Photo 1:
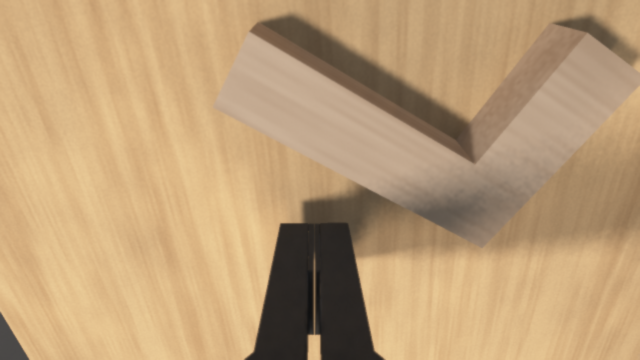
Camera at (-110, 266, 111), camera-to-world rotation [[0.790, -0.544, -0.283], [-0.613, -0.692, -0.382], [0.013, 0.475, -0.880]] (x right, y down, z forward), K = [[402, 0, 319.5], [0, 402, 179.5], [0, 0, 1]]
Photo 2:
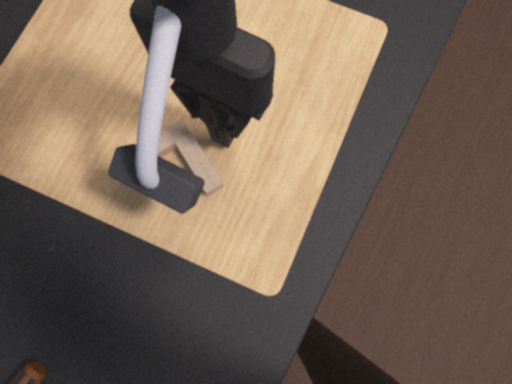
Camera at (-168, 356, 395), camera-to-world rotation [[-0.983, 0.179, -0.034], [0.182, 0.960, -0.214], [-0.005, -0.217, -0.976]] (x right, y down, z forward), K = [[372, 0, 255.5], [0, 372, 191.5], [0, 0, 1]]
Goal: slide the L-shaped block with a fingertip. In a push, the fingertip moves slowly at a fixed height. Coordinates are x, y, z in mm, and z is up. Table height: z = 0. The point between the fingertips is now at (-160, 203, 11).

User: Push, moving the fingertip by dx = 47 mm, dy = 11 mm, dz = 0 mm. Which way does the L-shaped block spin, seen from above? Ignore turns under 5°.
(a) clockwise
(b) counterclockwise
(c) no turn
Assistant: c

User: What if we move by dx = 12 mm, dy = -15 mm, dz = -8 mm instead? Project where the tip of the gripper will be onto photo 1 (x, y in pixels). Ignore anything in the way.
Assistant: (369, 250)
